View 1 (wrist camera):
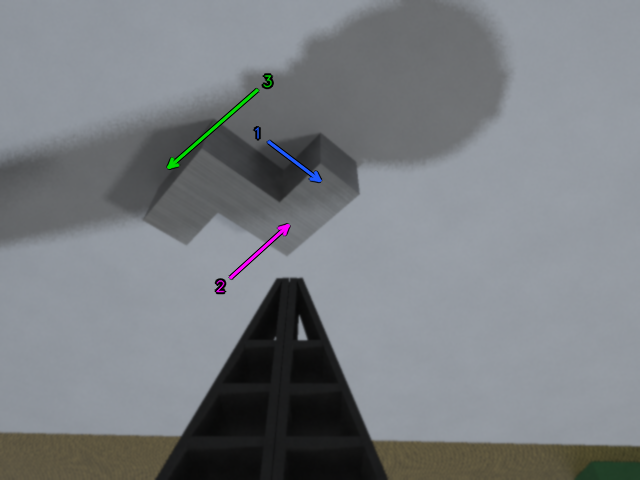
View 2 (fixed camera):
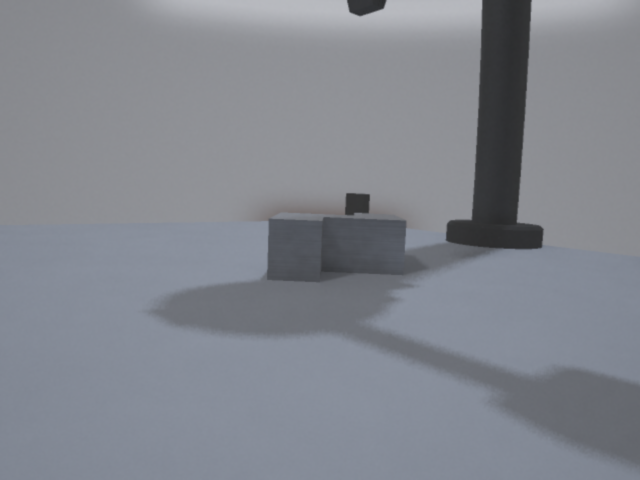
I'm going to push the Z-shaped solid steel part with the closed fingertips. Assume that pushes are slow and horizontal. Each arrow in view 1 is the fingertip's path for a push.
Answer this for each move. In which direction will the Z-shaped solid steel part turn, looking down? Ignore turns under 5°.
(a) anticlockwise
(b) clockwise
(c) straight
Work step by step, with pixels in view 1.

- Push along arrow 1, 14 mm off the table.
Center of mass: [252, 190]
Path: [268, 141] to [319, 180]
Looking along the push, its line passes 29 mm left of the center of mass.
Pushing on the left turns it clockwise.
Answer: b
